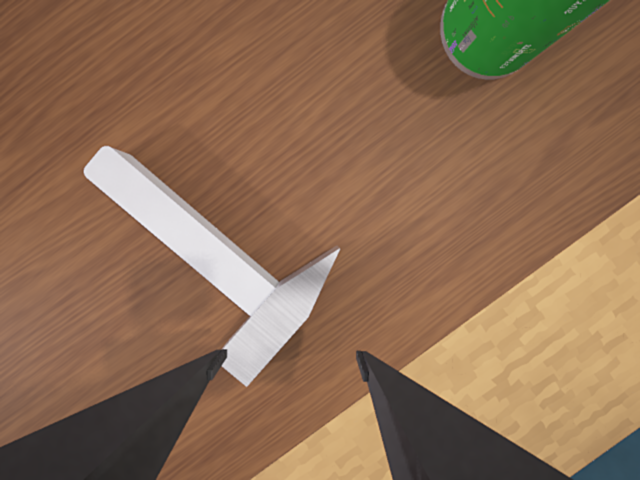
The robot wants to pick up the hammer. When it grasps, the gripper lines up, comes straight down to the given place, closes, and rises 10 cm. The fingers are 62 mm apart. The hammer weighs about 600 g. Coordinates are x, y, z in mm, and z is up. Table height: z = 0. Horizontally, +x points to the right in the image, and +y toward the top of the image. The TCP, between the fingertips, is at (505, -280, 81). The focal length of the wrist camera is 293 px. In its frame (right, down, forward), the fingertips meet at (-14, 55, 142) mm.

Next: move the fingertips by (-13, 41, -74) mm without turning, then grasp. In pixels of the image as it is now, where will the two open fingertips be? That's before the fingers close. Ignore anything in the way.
(238, 252) and (324, 254)

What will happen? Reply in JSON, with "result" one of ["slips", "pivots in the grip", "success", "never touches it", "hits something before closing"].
{"result": "hits something before closing"}

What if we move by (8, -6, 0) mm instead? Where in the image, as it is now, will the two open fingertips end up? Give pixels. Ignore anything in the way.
(245, 364) and (373, 365)

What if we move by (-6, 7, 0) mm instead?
(213, 339) and (342, 341)

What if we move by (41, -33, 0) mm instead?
(312, 417) and (438, 418)

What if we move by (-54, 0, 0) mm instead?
(114, 353) and (244, 355)

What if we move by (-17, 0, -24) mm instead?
(210, 334) and (320, 335)

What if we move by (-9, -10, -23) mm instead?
(224, 351) and (334, 352)

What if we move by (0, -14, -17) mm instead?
(237, 363) and (351, 364)

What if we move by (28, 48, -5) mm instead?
(286, 251) and (412, 253)
